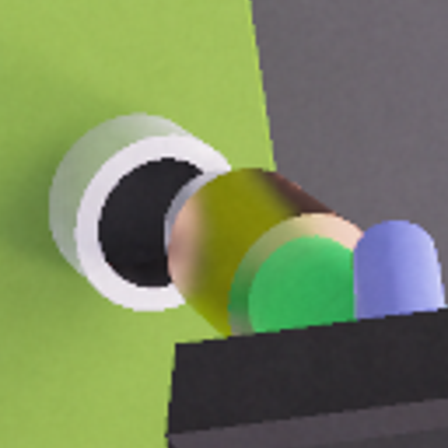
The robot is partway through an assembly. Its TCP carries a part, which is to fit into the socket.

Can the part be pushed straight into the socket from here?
No. Shift the part 4.4 mm left. Then guide it straight in.
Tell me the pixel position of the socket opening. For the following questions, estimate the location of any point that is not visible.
[161, 223]
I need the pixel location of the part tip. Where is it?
[212, 221]
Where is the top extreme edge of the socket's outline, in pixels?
[160, 158]
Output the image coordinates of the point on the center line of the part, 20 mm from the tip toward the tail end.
[314, 303]
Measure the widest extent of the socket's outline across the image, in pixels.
135 px
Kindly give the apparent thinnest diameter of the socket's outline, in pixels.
118 px
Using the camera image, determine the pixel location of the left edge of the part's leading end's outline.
[165, 227]
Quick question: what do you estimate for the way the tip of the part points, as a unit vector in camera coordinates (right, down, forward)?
[-0.41, -0.13, 0.90]
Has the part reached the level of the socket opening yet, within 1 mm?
yes
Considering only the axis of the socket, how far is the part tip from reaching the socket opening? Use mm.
0.2 mm
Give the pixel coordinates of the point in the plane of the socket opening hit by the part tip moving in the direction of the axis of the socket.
[211, 220]
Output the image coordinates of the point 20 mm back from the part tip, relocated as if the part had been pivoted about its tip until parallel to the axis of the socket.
[314, 298]
